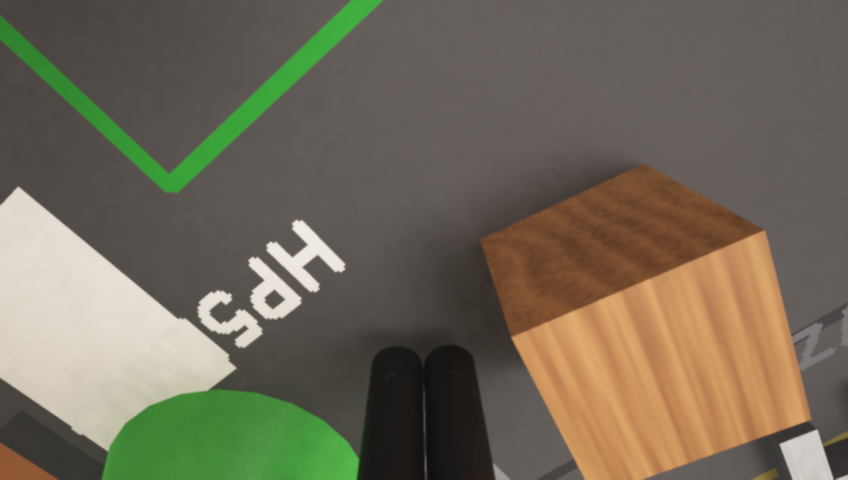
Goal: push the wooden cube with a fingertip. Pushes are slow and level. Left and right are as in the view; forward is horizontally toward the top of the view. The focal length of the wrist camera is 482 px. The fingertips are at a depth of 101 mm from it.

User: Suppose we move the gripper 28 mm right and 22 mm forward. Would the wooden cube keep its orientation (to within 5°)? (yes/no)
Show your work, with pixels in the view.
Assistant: The push goes from (423, 377) to (568, 284).
In the view, it goes mostly right.
The center of mass is at (621, 316). Projected to the push's height, it's at (601, 289).
The push's line passes above the center of mass.
Pushing right, above the center of mass, turns it clockwise.
Answer: no
